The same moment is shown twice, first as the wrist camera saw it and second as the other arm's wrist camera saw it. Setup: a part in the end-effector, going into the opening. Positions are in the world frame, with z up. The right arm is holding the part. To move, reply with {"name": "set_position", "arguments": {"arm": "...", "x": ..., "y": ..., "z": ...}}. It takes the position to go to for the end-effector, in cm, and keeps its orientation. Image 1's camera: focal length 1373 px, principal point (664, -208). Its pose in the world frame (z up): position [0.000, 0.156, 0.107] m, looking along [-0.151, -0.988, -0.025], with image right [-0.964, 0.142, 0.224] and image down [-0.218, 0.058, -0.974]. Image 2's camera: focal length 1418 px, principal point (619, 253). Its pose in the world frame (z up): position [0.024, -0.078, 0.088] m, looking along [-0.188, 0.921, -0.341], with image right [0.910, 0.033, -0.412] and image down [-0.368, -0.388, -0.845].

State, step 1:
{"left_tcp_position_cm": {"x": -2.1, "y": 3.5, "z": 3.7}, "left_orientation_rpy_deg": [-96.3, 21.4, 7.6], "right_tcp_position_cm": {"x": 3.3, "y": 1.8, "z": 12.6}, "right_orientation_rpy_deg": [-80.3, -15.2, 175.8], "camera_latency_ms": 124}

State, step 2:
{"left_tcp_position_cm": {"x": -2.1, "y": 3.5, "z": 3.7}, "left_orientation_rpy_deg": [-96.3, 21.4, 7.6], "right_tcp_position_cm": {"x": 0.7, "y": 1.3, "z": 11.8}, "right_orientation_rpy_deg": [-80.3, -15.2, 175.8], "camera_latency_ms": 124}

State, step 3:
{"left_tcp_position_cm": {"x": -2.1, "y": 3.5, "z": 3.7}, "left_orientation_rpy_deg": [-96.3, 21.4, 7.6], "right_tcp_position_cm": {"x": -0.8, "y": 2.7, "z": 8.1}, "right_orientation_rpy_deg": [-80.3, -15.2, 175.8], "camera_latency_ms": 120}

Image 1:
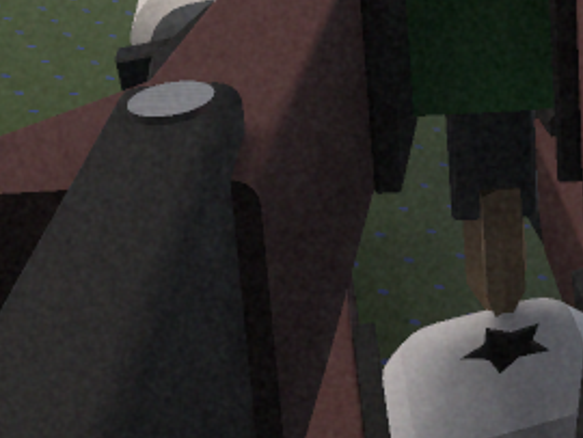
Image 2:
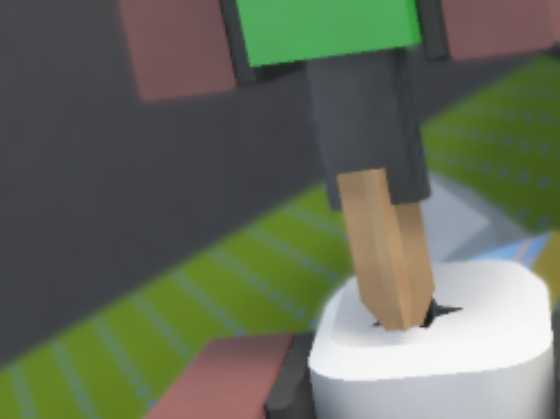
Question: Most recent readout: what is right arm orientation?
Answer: [-80.3, -15.2, 175.8]
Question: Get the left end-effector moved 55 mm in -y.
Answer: {"name": "set_position", "arguments": {"arm": "left", "x": -2.1, "y": -2.0, "z": 3.7}}
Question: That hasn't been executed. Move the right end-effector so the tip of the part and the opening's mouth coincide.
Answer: {"name": "set_position", "arguments": {"arm": "right", "x": -0.9, "y": 3.2, "z": 8.0}}
